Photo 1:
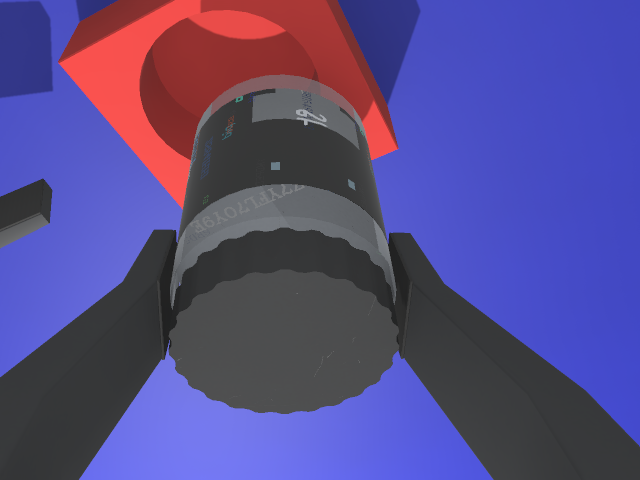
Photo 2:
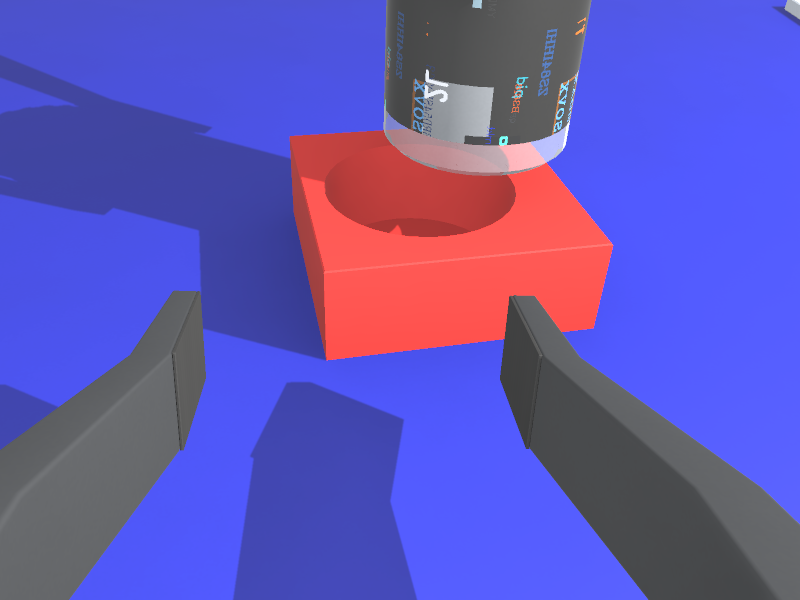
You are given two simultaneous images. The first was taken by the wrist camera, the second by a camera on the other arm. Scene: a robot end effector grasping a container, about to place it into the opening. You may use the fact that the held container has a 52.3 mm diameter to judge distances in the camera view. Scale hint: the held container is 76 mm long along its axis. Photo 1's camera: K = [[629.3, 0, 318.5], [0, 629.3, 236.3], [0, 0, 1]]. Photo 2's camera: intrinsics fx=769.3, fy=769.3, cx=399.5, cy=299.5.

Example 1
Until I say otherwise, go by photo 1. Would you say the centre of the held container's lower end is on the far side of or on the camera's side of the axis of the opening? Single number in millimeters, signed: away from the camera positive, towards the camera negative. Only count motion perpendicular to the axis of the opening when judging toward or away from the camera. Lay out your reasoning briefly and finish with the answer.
Photo 1: leading end at (281, 149), opening at (231, 98)
Photo 2: leading end at (473, 136), opening at (420, 185)
Let g be the gap along the axis, d the offset away from photo 1's camera, and s the offset to the right in photo 1
s ≈ 15.7 mm
In photo 1 it looks 13.4 mm out along the axis: 0.5 g + 0.86 d - 0.07 s = 13.4
In photo 2 it looks 14.9 mm out along the axis: 0.88 g - 0.13 d + 0.46 s = 14.9
Solving: g = 10.3 mm, d = 10.9 mm
So: 10.9

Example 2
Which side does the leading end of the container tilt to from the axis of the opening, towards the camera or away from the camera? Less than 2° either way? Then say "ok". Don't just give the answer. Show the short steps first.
Leading end at (281, 149)
50 mm back along its center line: (283, 264)
If it were straight, that would be at (283, 264)
The difference has a component of 0.0 px away from the camera
At about 2.89 px/mm, that's 0.0 / 2.89 = 0.0 mm
Its tail end leans asin(0.0 / 50) = 0° that way
So: ok

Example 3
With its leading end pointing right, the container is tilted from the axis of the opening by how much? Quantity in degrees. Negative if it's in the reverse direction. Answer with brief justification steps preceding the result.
Leading end at (281, 149)
50 mm back along its center line: (283, 264)
If it were straight, that would be at (283, 264)
The difference has a component of 0.0 px left
At about 4.05 px/mm, that's 0.0 / 4.05 = 0.0 mm
Its tail end leans asin(0.0 / 50) = 0° that way
So: 0
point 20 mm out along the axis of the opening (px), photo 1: (227, 134)
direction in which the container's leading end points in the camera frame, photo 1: [-0.05, -0.67, 0.74]
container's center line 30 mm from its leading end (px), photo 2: (484, 31)
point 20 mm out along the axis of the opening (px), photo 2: (423, 119)
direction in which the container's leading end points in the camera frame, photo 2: [-0.03, 0.80, 0.60]
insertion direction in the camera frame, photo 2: [-0.03, 0.80, 0.60]
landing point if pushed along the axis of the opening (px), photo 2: (470, 169)
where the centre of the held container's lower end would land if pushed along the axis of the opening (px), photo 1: (281, 130)
